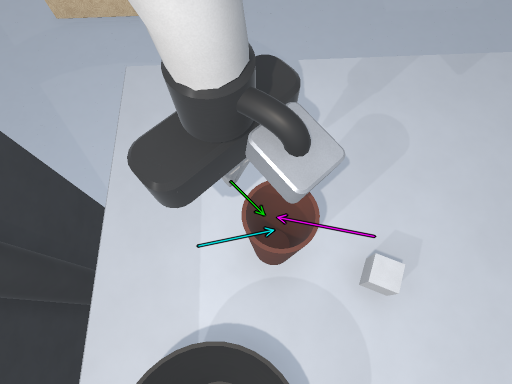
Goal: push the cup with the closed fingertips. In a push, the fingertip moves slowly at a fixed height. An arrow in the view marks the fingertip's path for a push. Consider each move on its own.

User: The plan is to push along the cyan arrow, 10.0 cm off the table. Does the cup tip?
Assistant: Yes.

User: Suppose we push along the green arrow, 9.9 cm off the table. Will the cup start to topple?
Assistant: Yes
